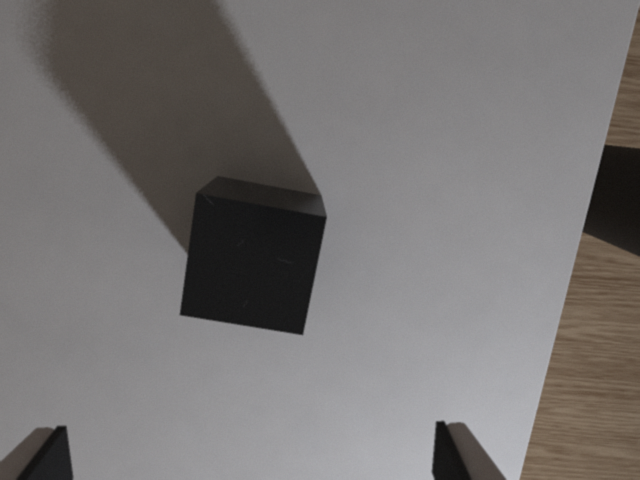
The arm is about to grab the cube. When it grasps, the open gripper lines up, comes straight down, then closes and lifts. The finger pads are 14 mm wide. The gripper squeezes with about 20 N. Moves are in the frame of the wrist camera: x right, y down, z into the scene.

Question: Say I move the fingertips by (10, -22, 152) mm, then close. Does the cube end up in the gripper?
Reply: No
